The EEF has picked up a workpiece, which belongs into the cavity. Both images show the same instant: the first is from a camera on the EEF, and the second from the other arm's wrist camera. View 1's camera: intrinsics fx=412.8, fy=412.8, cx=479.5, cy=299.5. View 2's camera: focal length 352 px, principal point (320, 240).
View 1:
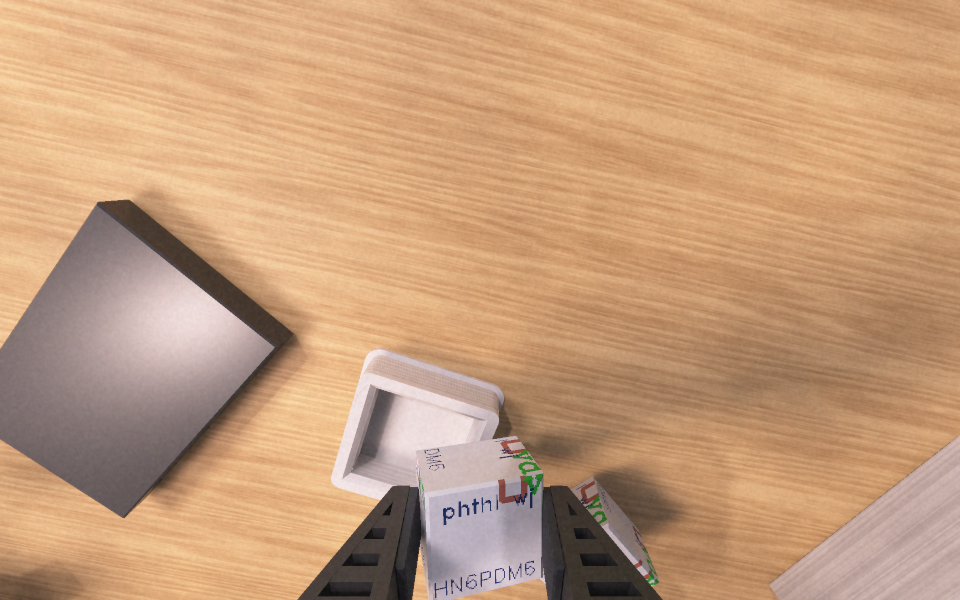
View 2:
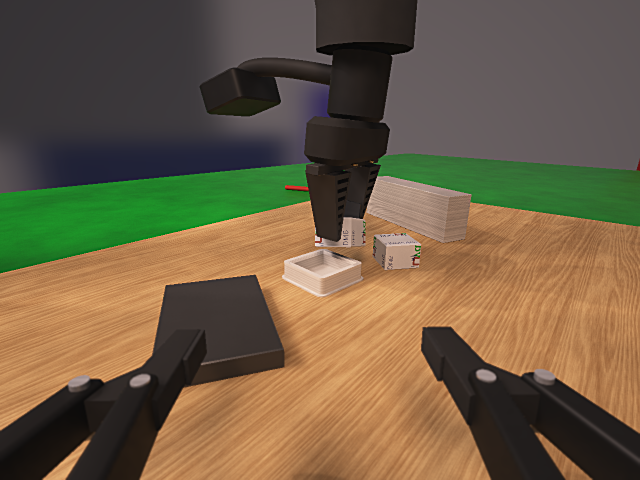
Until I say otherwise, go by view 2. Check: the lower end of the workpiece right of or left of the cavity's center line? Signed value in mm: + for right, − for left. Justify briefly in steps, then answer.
Leading end at (340, 246), cavity at (322, 261)
Gap along the axis ≈ 8.3 mm
Pushed straight in, it lands at (340, 256)
Its miss has a component of 17.6 px right
Scale that way ≈ 1.24 px/mm
Offset = 17.6 / 1.24 = 14.2 mm
=> 14.2
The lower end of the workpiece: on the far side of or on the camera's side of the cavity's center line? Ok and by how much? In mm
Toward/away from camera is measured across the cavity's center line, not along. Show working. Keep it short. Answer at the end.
View 2: leading end at (340, 246), cavity at (322, 261)
View 1: leading end at (467, 488), cavity at (412, 451)
Let g be the gap along the axis, d the offset away from view 2's camera, and s the offset to the right in view 2
s ≈ 14.2 mm
In view 2 it looks 12.6 mm out along the axis: 0.93 g + 0.38 d - 0.01 s = 12.6
In view 1 it looks 6.6 mm out along the axis: 0.63 g - 0.51 d + 0.59 s = 6.6
Solving: g = 8.2 mm, d = 13.6 mm
=> 13.6 mm to the far side
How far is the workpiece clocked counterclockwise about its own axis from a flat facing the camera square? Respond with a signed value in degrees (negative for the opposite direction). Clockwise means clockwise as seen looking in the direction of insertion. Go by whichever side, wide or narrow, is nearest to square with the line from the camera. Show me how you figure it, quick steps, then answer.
Across its leading end, its midline runs from (324, 246) to (357, 246)
Square to the camera, that would run from (322, 246) to (358, 246)
So it's rolled about 24° clockwise
=> -24
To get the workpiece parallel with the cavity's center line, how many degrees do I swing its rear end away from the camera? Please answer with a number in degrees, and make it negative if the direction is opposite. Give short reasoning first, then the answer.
If it were straight, the workpiece would be seen about 70° from end-on
It's seen about 89° from end-on
Its rear end leans 89 - 70 = 19° away from the camera, so its leading end points towards the camera
=> -19
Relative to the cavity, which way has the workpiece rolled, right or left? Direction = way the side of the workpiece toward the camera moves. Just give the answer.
right
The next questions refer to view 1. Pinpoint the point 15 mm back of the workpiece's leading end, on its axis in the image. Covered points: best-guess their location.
(480, 520)
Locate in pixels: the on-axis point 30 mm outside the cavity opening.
(391, 527)
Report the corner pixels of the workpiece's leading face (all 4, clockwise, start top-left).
(418, 451), (512, 437), (513, 522), (422, 541)
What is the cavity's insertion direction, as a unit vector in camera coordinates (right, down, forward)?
[0.02, -0.30, 0.95]
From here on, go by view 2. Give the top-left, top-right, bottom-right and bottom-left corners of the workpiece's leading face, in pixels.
(316, 246), (332, 246), (364, 246), (350, 247)
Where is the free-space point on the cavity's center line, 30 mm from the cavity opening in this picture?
(323, 225)
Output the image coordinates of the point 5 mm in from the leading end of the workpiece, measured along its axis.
(340, 240)
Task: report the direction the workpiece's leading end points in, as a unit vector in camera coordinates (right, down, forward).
[0.00, 1.00, 0.00]
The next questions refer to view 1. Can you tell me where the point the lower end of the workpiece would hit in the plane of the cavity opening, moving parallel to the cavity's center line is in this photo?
(469, 470)
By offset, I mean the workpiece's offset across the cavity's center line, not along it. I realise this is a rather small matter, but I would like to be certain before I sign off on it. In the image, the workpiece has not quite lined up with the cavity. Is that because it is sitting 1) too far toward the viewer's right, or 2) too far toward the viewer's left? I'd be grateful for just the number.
1
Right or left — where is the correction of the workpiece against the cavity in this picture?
Left
